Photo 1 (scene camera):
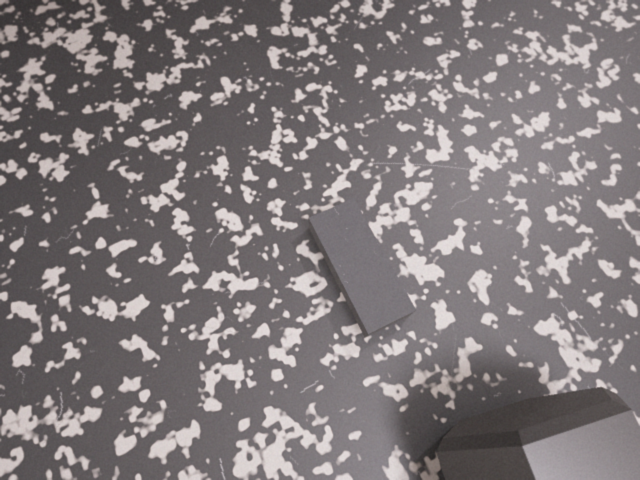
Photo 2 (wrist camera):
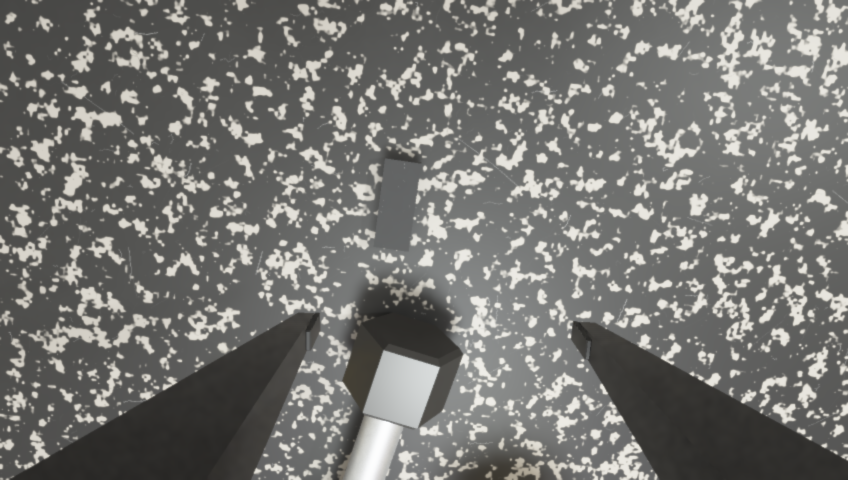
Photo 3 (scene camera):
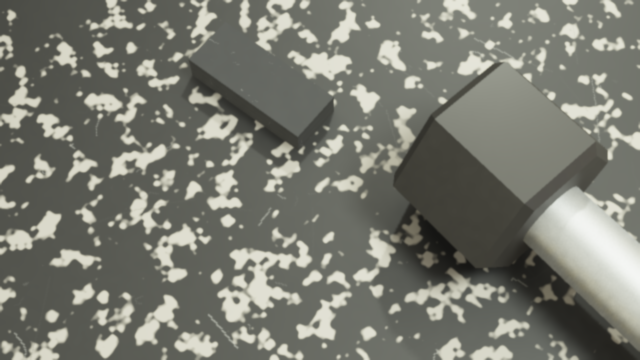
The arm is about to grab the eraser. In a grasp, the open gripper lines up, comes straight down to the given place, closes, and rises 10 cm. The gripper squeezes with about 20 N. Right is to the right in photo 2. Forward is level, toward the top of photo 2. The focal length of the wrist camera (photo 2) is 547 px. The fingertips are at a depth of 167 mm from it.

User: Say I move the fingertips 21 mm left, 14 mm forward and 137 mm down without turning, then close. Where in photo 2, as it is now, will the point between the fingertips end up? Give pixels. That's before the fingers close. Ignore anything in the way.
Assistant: [396, 208]

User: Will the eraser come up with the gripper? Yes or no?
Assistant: No

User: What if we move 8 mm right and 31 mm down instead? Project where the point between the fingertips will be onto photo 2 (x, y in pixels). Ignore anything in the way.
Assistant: [463, 294]
